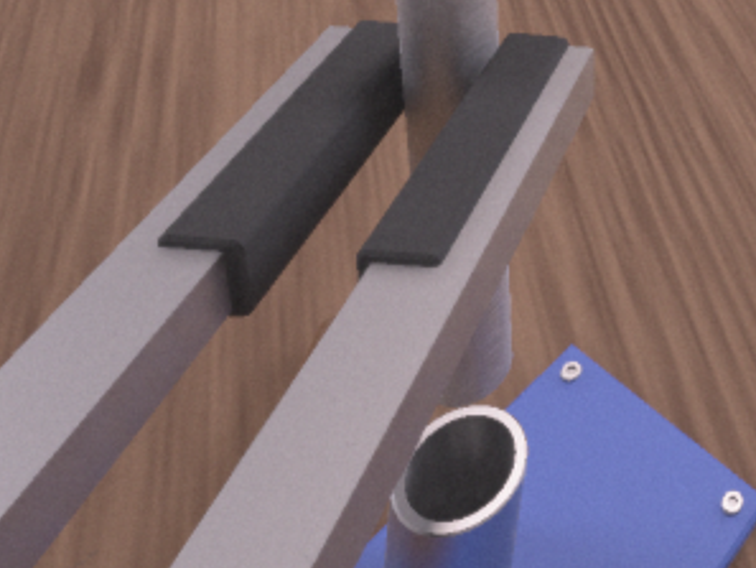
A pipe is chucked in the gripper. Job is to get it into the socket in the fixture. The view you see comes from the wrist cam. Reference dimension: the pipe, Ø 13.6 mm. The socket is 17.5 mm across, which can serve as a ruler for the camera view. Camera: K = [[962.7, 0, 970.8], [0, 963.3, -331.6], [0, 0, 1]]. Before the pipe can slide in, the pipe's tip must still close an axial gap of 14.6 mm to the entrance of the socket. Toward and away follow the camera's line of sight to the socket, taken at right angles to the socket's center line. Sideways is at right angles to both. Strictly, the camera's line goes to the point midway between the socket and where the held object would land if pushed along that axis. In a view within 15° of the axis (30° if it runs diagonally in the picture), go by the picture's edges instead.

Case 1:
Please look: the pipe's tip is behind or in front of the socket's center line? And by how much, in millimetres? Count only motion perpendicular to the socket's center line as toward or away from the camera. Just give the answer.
Behind, 6.7 mm
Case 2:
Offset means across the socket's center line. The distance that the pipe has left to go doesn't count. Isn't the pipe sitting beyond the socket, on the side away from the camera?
Yes
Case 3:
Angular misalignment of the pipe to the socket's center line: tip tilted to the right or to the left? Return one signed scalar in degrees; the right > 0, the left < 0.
6.9
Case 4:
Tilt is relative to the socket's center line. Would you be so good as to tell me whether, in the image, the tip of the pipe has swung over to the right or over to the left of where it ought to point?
It has swung 6.9° over to the right.
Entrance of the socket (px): x=461, y=465
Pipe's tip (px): x=470, y=368
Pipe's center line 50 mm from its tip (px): x=456, y=142
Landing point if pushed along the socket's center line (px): x=463, y=427
